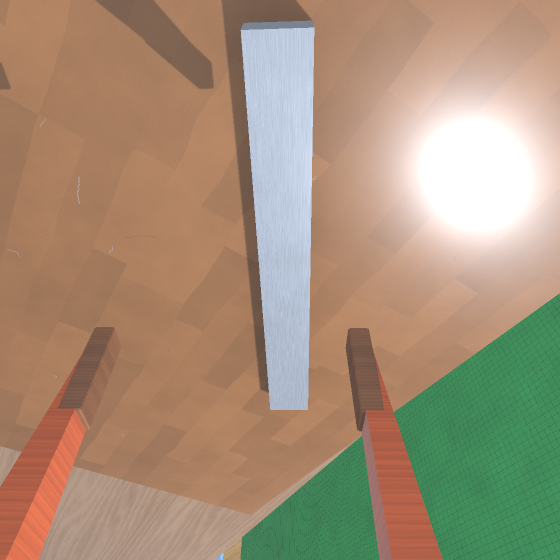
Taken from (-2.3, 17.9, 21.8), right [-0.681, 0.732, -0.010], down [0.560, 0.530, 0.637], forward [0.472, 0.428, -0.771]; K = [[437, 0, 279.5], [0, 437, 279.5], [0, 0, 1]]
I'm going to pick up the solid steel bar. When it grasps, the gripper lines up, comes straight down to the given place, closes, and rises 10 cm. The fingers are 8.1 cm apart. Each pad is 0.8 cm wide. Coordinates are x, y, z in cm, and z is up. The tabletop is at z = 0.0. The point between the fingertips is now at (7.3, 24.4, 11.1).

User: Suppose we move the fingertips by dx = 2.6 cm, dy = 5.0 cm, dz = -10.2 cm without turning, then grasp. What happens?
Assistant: It's held firmly, and lifts cleanly.

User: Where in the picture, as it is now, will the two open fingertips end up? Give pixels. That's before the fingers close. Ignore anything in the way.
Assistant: (218, 274) and (351, 275)

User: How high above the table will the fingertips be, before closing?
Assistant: 1.0 cm

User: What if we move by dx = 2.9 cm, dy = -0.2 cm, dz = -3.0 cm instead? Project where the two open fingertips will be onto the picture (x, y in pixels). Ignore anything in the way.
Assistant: (100, 317) and (285, 317)

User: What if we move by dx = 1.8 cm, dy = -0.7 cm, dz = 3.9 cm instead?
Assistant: (27, 452) and (298, 454)

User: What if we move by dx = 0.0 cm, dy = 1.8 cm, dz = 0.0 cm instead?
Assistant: (161, 360) and (379, 361)

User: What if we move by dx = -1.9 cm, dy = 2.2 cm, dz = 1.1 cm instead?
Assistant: (196, 363) and (436, 365)
